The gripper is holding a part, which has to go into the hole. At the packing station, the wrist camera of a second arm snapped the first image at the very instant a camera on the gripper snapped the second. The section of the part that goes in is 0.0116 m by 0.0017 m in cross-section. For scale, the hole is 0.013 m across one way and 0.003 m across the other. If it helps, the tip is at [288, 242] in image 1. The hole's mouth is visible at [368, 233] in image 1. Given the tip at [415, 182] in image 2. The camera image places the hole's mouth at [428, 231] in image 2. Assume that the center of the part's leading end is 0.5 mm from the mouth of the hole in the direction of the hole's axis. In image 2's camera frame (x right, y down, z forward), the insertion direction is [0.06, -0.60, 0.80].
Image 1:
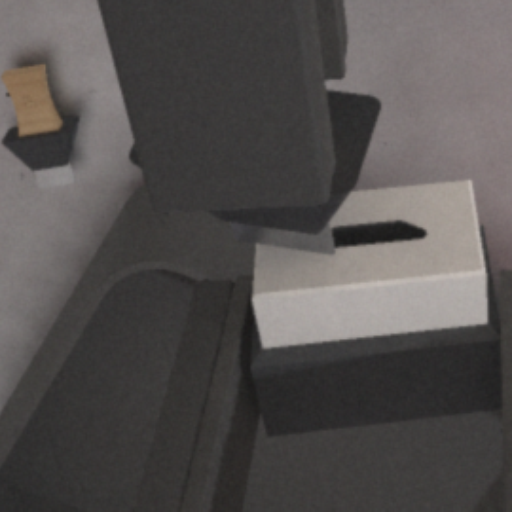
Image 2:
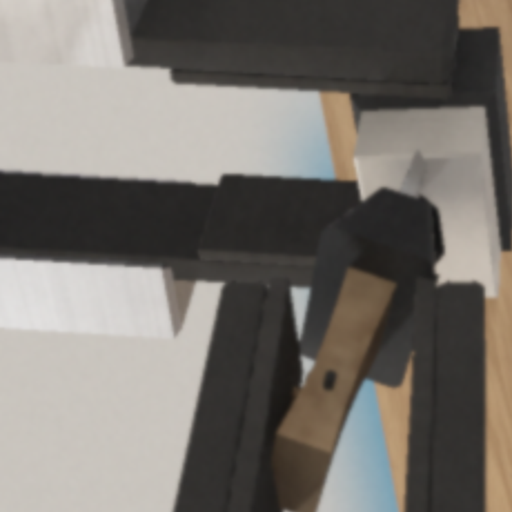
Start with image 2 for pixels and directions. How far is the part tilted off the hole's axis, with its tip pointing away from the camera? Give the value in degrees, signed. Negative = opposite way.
-1
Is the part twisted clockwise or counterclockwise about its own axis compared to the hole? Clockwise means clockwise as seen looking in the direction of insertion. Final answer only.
clockwise
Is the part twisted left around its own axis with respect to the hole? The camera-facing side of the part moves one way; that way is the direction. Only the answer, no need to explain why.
no
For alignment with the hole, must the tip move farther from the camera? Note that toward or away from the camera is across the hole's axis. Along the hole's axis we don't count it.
yes
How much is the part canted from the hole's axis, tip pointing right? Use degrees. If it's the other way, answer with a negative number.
+11
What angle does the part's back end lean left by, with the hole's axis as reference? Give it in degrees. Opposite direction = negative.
+11
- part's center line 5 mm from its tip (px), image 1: [281, 216]
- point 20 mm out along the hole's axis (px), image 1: [351, 96]
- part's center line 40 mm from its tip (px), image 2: [299, 470]
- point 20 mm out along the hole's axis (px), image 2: [414, 363]
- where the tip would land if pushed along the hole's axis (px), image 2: [416, 179]
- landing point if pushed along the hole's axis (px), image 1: [288, 245]
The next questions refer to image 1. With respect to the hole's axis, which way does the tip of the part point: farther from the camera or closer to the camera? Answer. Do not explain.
farther
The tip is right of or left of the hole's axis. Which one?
left
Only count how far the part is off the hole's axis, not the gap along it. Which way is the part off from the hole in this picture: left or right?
left
